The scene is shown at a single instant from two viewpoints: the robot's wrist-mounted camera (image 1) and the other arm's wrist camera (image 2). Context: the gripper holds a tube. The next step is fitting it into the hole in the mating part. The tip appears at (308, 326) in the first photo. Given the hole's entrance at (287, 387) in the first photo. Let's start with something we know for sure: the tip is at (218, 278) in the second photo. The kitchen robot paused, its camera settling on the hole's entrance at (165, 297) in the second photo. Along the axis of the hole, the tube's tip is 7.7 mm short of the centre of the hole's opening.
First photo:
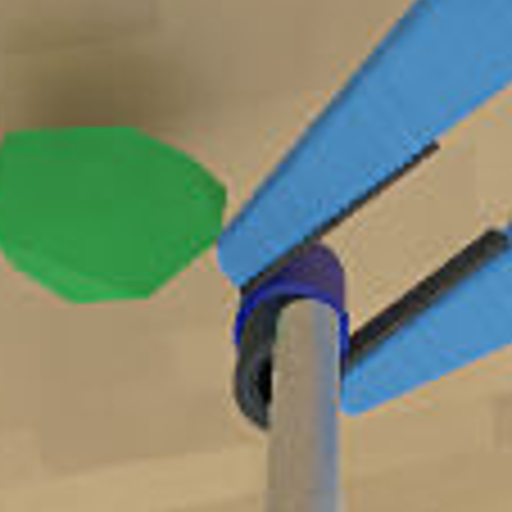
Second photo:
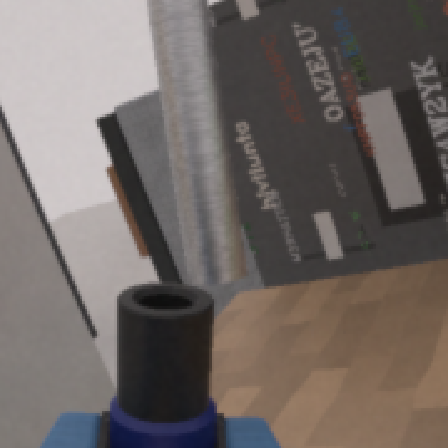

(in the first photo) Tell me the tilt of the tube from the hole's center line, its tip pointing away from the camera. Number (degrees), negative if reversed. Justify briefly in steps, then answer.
Tip at (308, 326)
30 mm back along its center line: (304, 451)
If it were straight, that would be at (305, 405)
The difference has a component of 48.4 px away from the camera
At about 6.89 px/mm, that's 48.4 / 6.89 = 7.0 mm
Its tail end leans asin(7.0 / 30) = 13° that way, so its tip points towards the camera
So: -13
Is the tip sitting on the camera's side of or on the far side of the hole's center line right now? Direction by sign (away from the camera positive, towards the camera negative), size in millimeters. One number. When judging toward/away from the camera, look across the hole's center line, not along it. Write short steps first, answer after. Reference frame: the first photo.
The first photo: tip at (308, 326), hole at (287, 387)
The second photo: tip at (218, 278), hole at (165, 297)
Let g be the gap along the axis, d the offset away from the first photo's camera, and s the offset to the right in the first photo
s ≈ 2.8 mm
In the first photo it looks -9.5 mm out along the axis: 0.39 g + 0.92 d - 0.02 s = -9.5
In the second photo it looks 3.4 mm out along the axis: 0.94 g + 0.23 d - 0.27 s = 3.4
Solving: g = 7.7 mm, d = -13.5 mm
So: -13.5
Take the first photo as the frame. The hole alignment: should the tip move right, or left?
Left
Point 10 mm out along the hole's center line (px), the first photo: (285, 412)
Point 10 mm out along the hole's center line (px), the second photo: (167, 244)
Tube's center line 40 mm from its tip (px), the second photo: (181, 34)
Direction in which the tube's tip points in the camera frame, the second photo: [0.15, 0.98, 0.10]
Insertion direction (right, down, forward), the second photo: [-0.04, 0.97, 0.24]
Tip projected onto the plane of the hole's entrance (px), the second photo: (216, 321)
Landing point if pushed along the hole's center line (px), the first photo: (309, 309)
